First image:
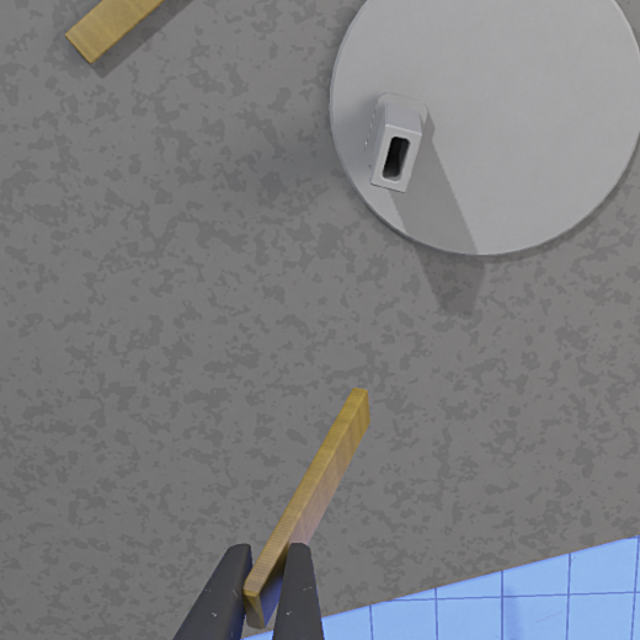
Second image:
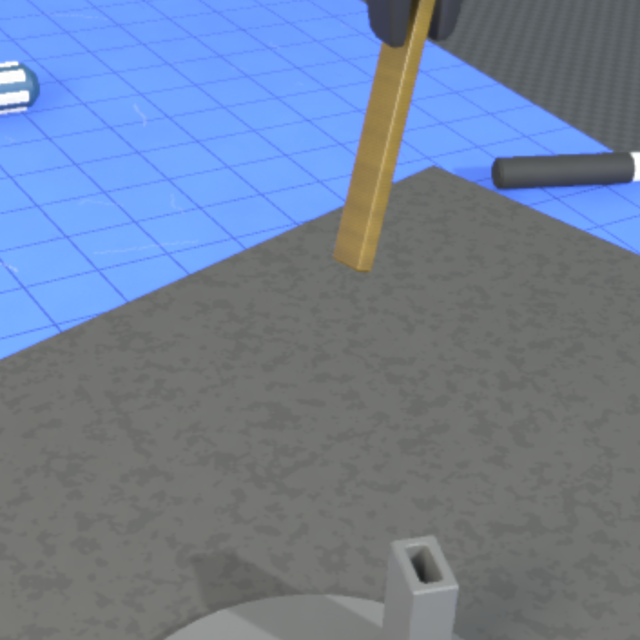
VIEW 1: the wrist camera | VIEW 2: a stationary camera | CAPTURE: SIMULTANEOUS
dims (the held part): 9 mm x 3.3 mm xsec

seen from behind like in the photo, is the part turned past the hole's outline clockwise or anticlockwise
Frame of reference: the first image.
anticlockwise

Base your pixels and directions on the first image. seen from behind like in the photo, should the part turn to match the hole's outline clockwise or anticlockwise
clockwise

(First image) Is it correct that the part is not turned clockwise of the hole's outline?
Yes

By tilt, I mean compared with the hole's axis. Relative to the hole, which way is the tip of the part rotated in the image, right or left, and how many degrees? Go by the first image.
Right, 17 degrees

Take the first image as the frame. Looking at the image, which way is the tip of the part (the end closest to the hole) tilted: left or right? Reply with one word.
right

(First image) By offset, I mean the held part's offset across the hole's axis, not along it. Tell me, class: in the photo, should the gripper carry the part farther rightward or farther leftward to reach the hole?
It should carry it farther rightward.

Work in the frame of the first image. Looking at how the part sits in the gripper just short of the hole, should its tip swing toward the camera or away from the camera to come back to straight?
Its tip should swing 12° away from the camera.

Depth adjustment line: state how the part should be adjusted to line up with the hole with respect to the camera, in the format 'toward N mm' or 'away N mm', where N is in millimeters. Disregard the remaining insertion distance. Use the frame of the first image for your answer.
toward 41.5 mm
